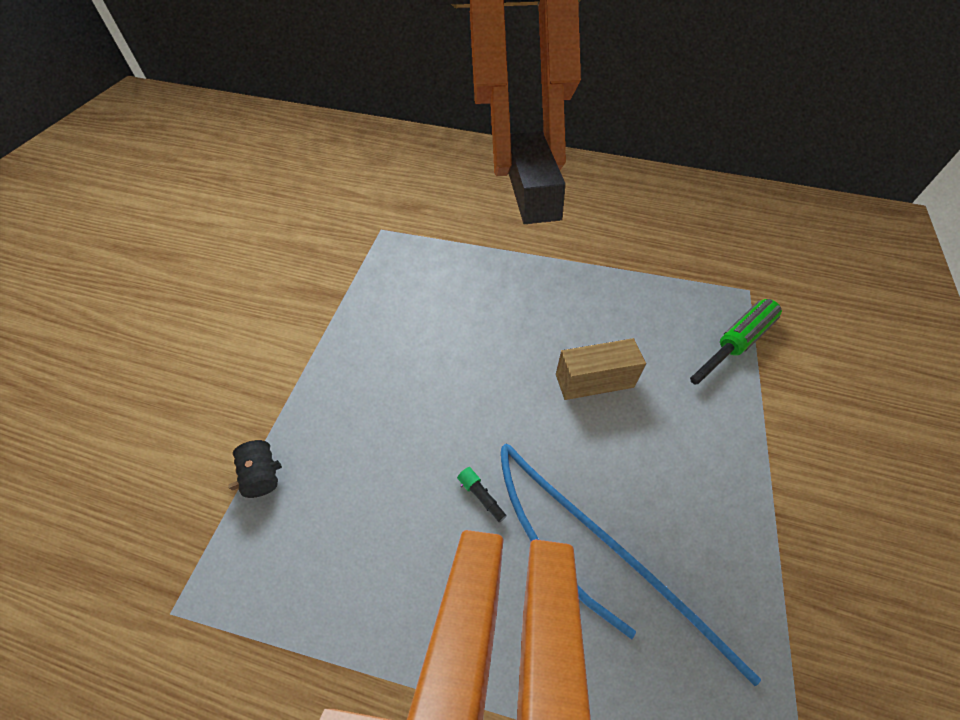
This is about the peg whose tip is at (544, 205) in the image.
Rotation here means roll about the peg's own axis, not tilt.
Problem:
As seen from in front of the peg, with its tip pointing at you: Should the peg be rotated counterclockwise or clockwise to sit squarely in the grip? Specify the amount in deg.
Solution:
2 degrees clockwise
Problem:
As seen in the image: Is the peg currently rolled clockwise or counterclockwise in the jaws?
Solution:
Counterclockwise
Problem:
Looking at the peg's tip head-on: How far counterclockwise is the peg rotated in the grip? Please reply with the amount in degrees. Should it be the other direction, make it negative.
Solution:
2
